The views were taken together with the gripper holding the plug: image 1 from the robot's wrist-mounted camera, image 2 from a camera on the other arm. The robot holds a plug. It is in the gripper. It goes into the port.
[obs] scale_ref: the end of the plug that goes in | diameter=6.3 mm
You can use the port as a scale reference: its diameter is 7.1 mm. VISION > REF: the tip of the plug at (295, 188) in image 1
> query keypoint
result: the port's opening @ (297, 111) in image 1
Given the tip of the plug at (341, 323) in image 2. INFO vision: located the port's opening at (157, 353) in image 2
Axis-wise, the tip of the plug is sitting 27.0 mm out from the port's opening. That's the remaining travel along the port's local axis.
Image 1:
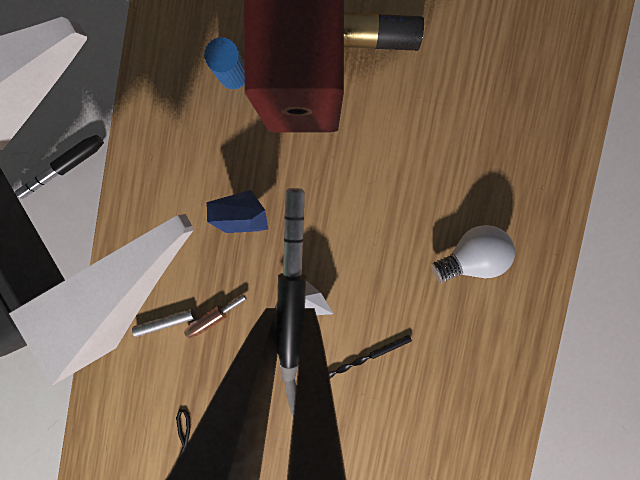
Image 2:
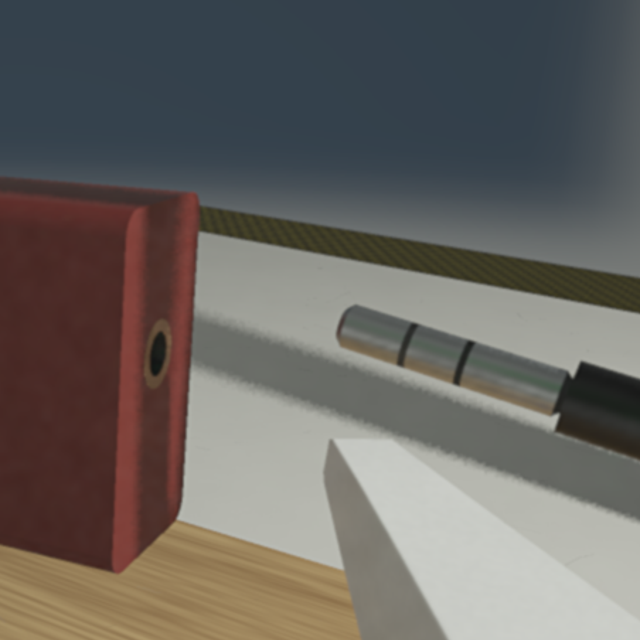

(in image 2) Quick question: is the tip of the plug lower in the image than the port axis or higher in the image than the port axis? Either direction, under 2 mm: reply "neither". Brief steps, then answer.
Tip at (341, 323), port at (157, 353)
Gap along the axis ≈ 27.0 mm
Pushed straight in, it lands at (160, 300)
Its miss has a component of 53.3 px up in the image
Scale that way ≈ 6.67 px/mm
Offset = 53.3 / 6.67 = 8.0 mm
Final answer: higher

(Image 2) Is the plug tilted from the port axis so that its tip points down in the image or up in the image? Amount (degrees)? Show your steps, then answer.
Tip at (341, 323)
30 mm back along its center line: (567, 396)
If it were straight, that would be at (578, 354)
The difference has a component of 43.2 px down in the image
At about 7.87 px/mm, that's 43.2 / 7.87 = 5.5 mm
Its tail end leans asin(5.5 / 30) = 11° that way, so its tip points up in the image
Final answer: 11° up
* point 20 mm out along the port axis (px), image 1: (297, 170)
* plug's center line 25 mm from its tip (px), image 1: (292, 262)
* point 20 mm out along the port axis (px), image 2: (287, 373)
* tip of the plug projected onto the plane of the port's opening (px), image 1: (294, 104)
